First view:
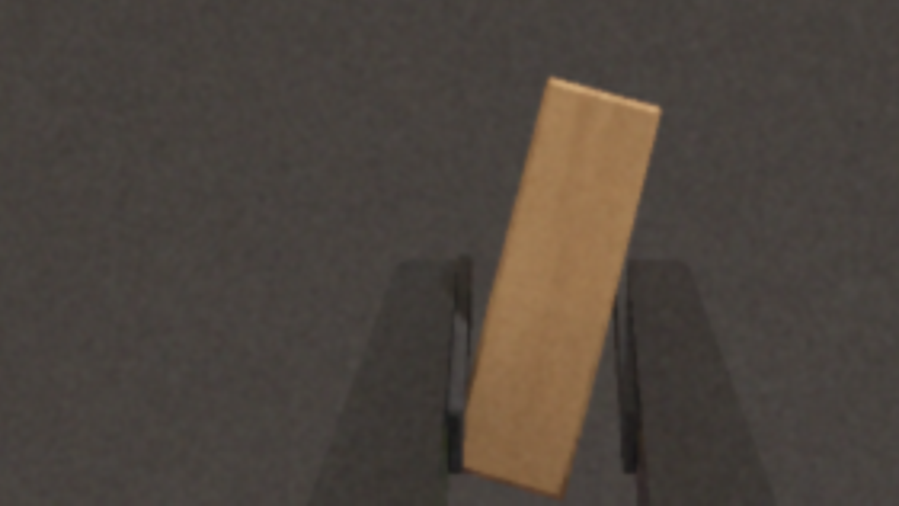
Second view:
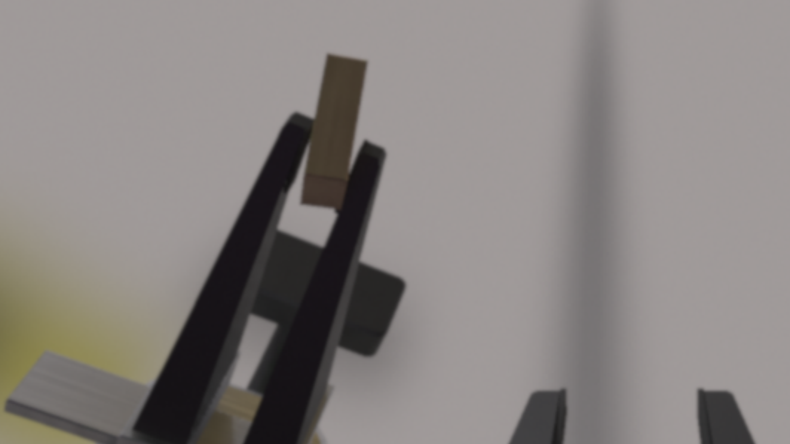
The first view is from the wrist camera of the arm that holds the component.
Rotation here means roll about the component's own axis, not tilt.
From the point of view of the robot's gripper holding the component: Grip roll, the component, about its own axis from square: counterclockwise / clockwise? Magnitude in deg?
15 deg clockwise
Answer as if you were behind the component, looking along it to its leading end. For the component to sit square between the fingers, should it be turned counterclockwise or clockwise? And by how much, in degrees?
15 deg counterclockwise
